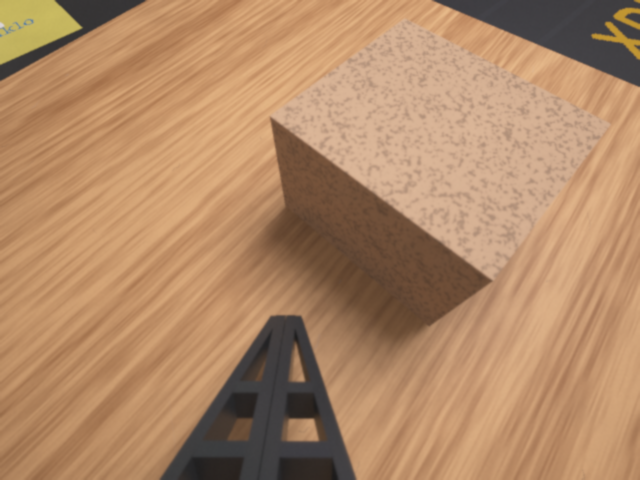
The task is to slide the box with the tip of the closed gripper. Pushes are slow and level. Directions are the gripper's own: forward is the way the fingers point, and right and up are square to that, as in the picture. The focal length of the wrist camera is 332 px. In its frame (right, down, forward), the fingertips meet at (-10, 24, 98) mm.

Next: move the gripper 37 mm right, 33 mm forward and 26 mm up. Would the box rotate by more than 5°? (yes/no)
no

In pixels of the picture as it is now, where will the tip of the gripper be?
(398, 201)

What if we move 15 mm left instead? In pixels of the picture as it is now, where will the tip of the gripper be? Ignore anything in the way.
(236, 320)

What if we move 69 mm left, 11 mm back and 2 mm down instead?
(24, 353)

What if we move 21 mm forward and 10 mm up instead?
(290, 256)
